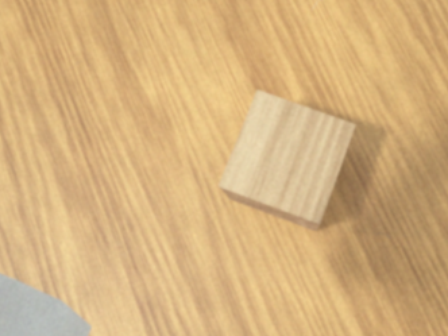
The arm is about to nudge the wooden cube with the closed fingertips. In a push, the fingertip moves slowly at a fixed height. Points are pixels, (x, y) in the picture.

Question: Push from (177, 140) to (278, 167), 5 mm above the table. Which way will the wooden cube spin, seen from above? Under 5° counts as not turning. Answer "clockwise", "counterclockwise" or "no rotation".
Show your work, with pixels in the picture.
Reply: In the picture, it goes mostly right.
The center of mass is at (288, 165). Projected to the push's height, it's at (288, 171).
The push's line passes through the center of mass.
Pushing right, through the center of mass, slides it with almost no turn.
Answer: no rotation
